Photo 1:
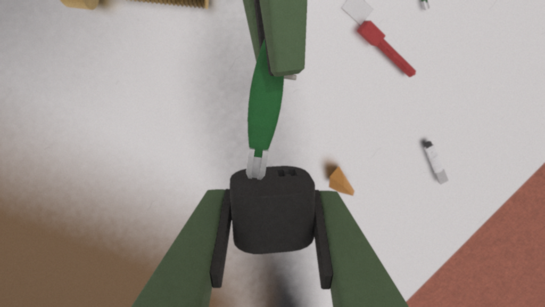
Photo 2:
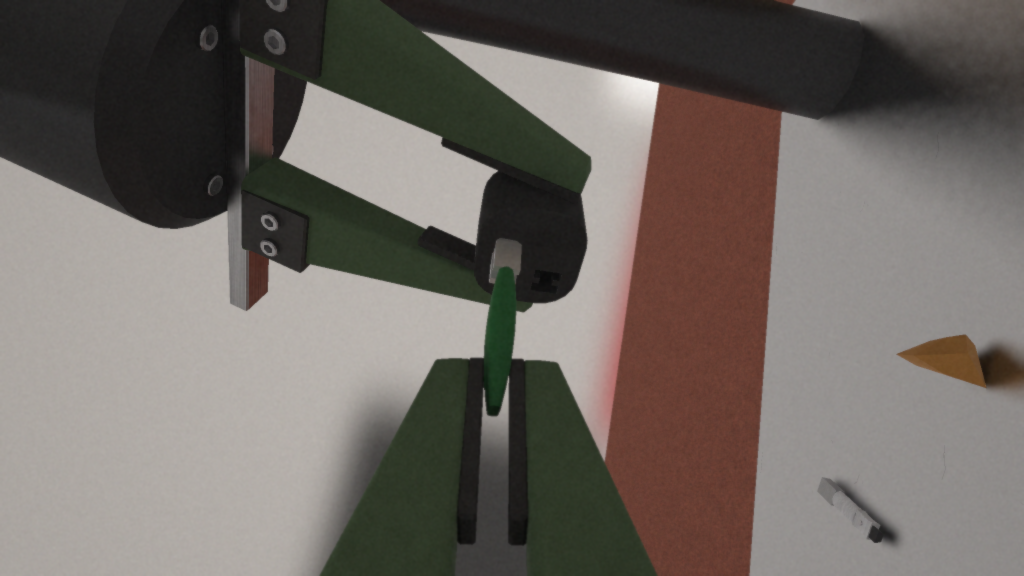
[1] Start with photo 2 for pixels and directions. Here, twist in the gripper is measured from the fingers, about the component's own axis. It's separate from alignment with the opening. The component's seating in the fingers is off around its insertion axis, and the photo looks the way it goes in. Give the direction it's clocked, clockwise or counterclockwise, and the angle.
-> clockwise, 11°
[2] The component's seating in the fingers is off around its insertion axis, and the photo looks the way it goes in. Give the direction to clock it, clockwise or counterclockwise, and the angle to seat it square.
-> counterclockwise, 11°
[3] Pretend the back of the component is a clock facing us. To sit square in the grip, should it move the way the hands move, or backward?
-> It should move backward, 11°.
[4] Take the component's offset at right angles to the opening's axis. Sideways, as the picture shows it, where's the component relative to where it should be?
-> Too far left
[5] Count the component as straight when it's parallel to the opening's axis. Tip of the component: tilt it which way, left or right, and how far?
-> 2° to the left
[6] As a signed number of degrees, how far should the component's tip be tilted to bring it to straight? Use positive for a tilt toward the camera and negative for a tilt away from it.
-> -9°
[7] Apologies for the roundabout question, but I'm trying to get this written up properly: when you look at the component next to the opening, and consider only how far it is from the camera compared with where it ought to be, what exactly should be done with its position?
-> Move it farther from the camera
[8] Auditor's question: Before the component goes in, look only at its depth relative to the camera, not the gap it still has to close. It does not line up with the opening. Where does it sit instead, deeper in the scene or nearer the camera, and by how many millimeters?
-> Nearer the camera, 12 mm
